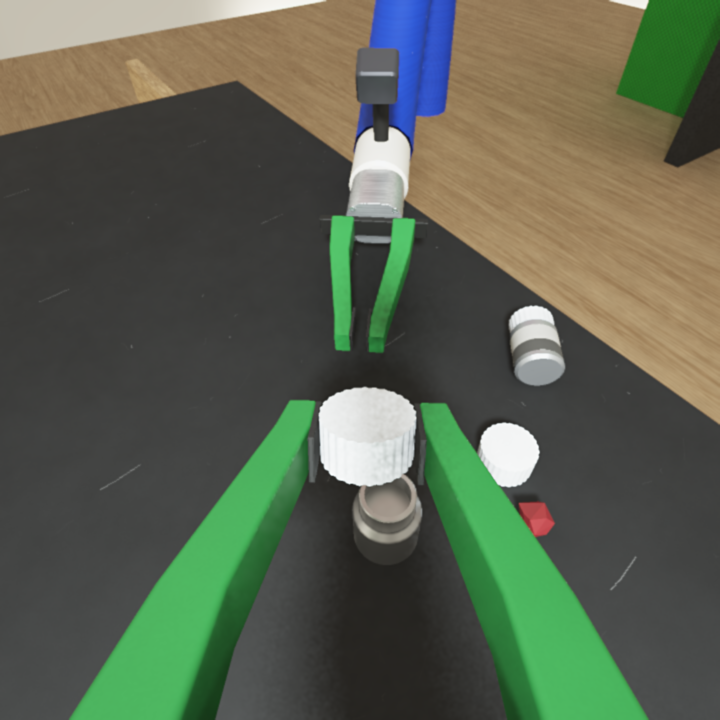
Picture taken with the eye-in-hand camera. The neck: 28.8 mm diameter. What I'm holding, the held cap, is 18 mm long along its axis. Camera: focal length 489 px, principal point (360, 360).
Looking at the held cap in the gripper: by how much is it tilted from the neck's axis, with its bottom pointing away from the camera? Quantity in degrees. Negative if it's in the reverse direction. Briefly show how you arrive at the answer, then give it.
If it were straight, the held cap would be seen about 31° from end-on
It's seen about 51° from end-on
Its rear end leans 51 - 31 = 20° away from the camera, so its bottom points towards the camera
=> -20
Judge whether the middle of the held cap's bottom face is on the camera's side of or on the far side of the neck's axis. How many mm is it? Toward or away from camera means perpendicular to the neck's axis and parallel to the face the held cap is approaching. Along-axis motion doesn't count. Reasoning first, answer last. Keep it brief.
Bottom at (366, 453), neck at (387, 494)
Gap along the axis ≈ 69.8 mm
Pushed straight on, it lands at (367, 531)
Its miss has a component of 37.3 px towards the camera
Scale that way ≈ 1.96 px/mm
Offset = 37.3 / 1.96 = 19.0 mm
=> 19.0 mm to the camera's side
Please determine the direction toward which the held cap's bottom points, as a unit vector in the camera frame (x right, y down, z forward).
[0.00, 0.88, 0.48]
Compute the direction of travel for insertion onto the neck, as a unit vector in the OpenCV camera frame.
[0.02, 0.67, 0.74]
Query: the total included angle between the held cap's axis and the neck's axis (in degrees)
20
